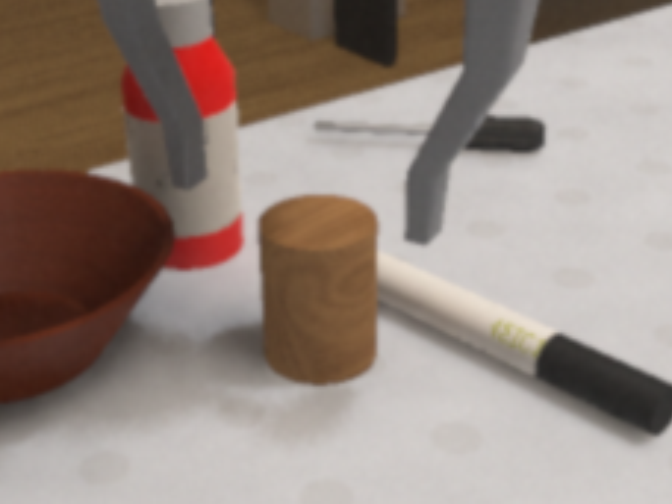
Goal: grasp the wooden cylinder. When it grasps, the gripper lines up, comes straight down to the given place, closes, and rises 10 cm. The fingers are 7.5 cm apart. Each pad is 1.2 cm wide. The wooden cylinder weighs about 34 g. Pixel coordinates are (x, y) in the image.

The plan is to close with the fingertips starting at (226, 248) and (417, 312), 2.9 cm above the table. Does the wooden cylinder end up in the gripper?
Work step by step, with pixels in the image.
Way in: clear.
The fingers overlap it by 2.1 cm from their tips.
Width at the pads: 3.7 cm
Once gripped, the pads press on it head-on.
Weight: about 34 g
Center of mass: (319, 288), 0.1 cm horizontally from the middle of where it's gripped
The pads can hold that.
Answer: Yes.
